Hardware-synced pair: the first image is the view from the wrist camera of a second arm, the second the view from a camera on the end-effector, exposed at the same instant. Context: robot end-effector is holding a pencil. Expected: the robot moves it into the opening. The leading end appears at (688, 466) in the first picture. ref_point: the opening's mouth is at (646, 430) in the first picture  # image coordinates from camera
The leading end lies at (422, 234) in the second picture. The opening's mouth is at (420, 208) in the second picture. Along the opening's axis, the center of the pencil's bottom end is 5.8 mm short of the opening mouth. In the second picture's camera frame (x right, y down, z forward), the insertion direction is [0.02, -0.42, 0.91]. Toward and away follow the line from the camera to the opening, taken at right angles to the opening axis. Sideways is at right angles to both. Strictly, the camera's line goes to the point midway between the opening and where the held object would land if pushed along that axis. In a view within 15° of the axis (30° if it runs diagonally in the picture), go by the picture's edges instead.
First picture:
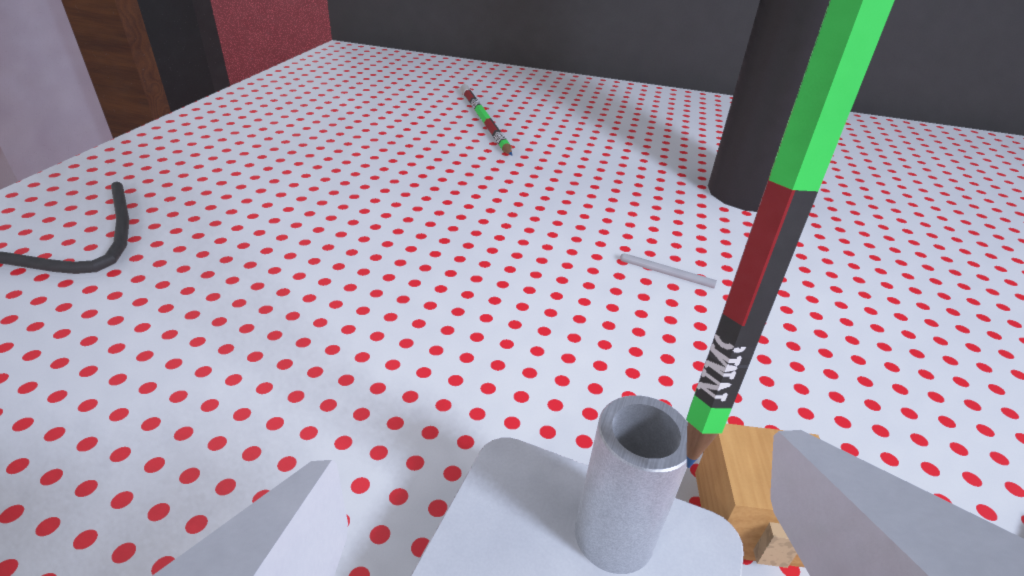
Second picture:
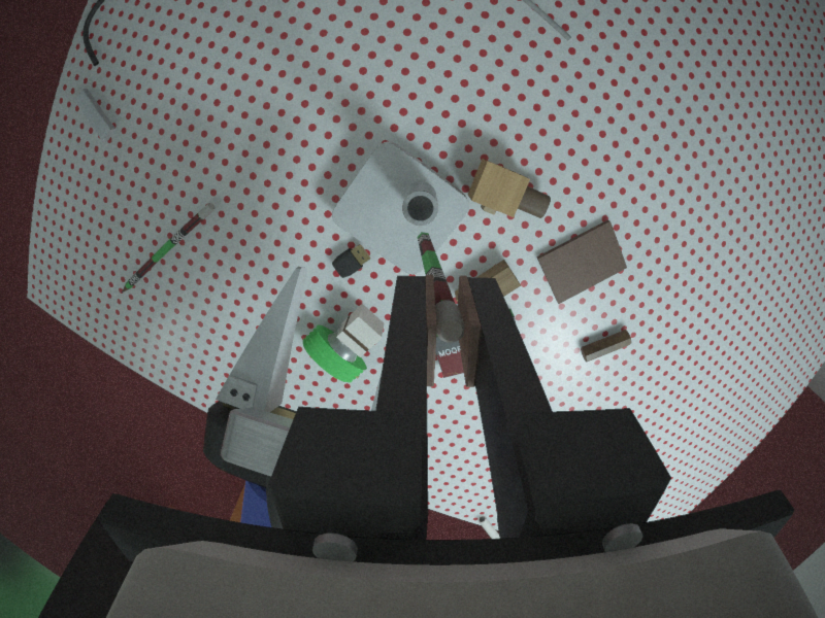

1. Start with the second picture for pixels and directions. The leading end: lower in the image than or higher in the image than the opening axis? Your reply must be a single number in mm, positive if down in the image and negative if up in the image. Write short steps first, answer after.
Leading end at (422, 234), opening at (420, 208)
Gap along the axis ≈ 5.8 mm
Pushed straight in, it lands at (422, 231)
Its miss has a component of 23.4 px down in the image
Scale that way ≈ 1.62 px/mm
Offset = 23.4 / 1.62 = 14.4 mm
=> +14.4
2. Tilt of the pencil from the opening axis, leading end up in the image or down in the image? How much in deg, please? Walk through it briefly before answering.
Leading end at (422, 234)
50 mm back along its center line: (428, 252)
If it were straight, that would be at (422, 260)
The difference has a component of 7.6 px up in the image
At about 2.0 px/mm, that's 7.6 / 2.0 = 3.8 mm
Its rear end leans asin(3.8 / 50) = 4° that way, so its leading end points down in the image
=> down, 4°
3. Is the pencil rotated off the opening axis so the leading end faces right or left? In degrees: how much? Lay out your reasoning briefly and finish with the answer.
Leading end at (422, 234)
50 mm back along its center line: (428, 252)
If it were straight, that would be at (422, 260)
The difference has a component of 5.4 px right
At about 2.1 px/mm, that's 5.4 / 2.1 = 2.6 mm
Its rear end leans asin(2.6 / 50) = 3° that way, so its leading end points left
=> left, 3°
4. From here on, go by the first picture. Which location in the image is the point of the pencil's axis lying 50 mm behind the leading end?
(768, 250)
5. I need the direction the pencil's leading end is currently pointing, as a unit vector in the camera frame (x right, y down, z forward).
[-0.09, 0.85, 0.52]
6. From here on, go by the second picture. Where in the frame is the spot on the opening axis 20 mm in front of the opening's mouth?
(420, 215)
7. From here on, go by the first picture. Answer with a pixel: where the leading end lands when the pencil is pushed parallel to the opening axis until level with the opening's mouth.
(681, 483)
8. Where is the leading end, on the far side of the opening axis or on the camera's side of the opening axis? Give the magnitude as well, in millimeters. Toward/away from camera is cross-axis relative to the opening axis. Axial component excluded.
camera's side, 10.1 mm
